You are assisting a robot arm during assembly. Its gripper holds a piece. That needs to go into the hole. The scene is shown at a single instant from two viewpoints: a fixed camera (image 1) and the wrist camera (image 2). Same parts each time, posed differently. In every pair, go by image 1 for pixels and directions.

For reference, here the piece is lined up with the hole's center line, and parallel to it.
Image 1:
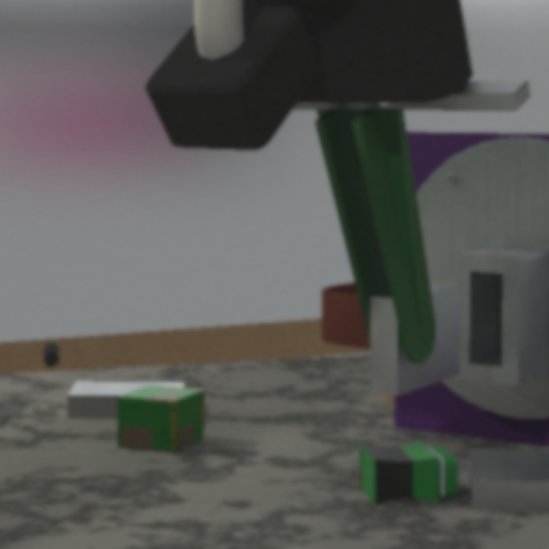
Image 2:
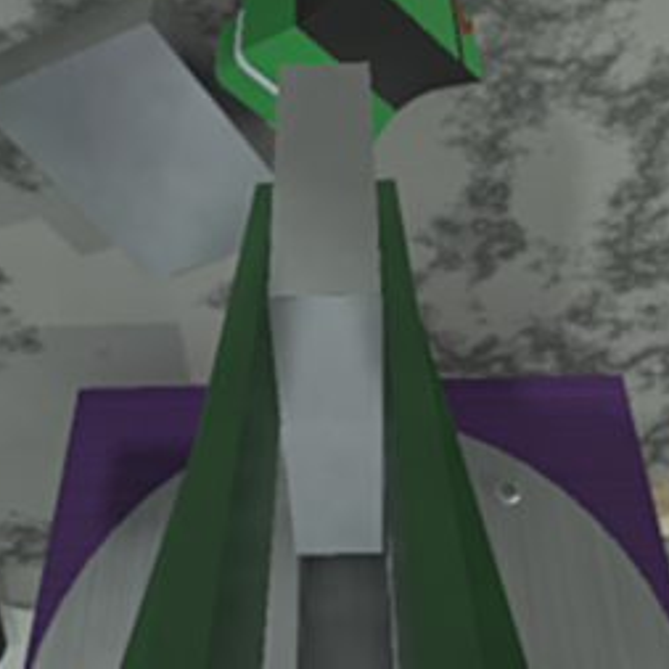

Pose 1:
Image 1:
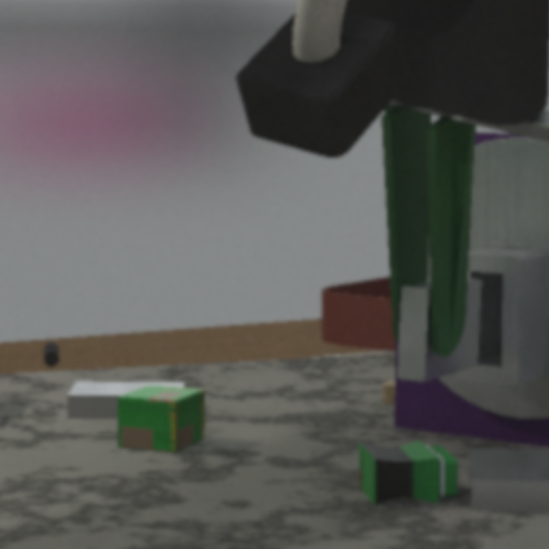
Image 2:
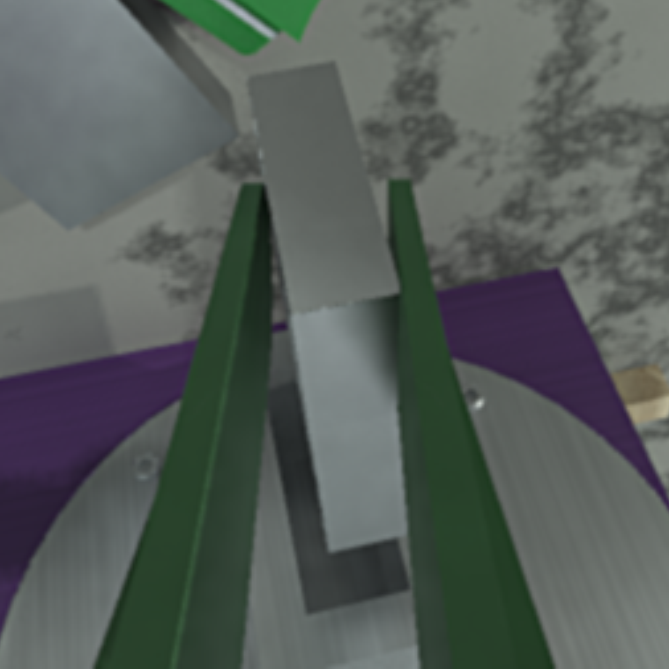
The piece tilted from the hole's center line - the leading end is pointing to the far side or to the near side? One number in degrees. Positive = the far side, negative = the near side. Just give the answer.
+3
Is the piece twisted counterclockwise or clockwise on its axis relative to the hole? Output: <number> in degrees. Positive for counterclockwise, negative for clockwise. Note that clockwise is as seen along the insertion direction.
-2
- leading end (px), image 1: (466, 321)

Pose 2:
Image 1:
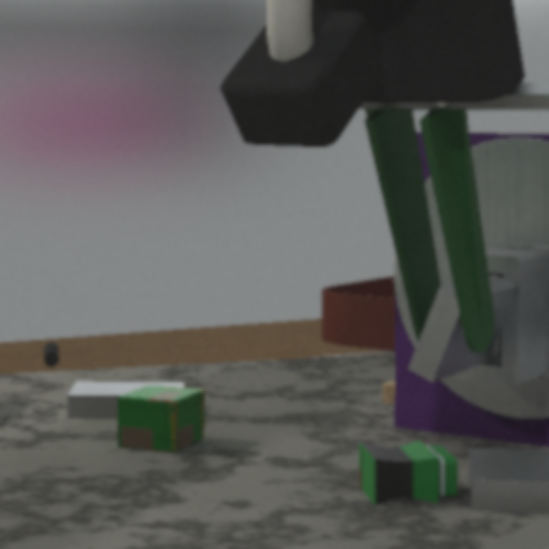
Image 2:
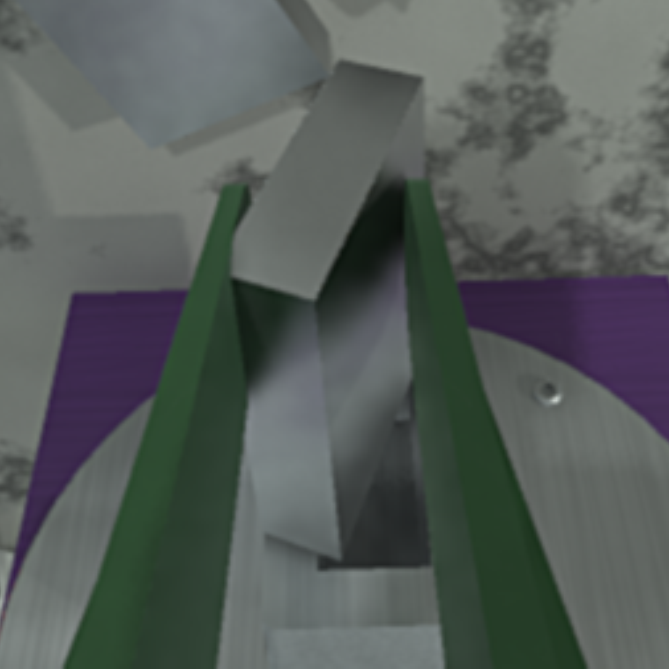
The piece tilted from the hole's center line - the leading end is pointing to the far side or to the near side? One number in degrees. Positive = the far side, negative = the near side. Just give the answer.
+1
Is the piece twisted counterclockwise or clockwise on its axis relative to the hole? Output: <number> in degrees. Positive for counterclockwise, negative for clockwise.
-22
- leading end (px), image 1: (490, 318)

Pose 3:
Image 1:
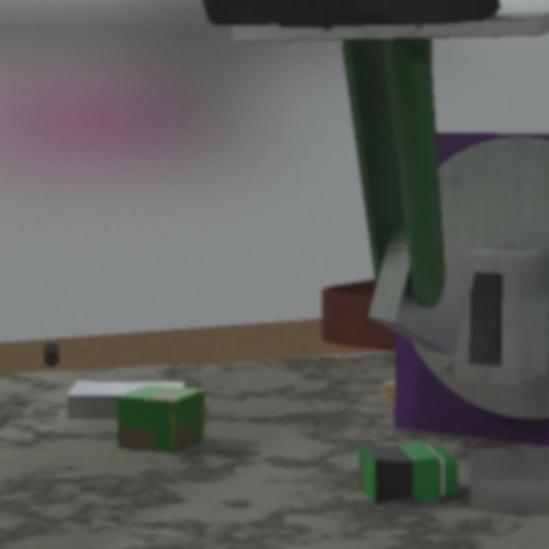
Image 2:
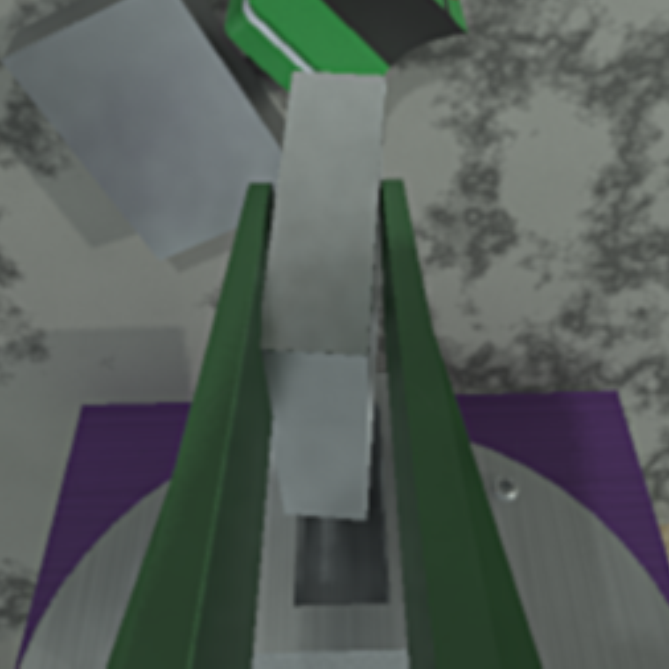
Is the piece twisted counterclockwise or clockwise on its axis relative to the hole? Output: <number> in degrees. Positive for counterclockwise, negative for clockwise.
-5
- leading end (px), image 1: (452, 310)
